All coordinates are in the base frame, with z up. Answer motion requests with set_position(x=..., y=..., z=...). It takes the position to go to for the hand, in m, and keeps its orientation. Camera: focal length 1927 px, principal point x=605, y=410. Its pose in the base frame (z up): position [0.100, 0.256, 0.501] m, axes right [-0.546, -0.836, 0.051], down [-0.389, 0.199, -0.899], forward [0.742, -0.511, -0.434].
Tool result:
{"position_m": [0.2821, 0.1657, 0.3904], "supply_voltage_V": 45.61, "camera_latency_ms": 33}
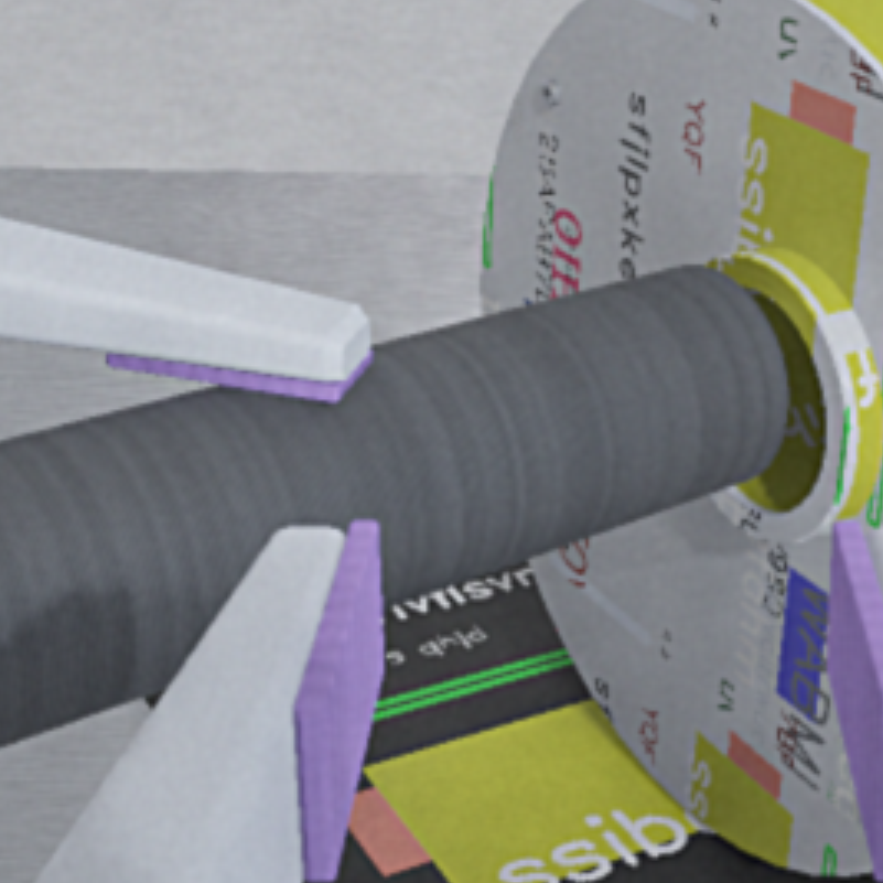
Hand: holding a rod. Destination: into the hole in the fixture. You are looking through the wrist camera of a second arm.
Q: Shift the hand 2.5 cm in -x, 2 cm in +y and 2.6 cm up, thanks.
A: set_position(x=0.2571, y=0.1857, z=0.4164)
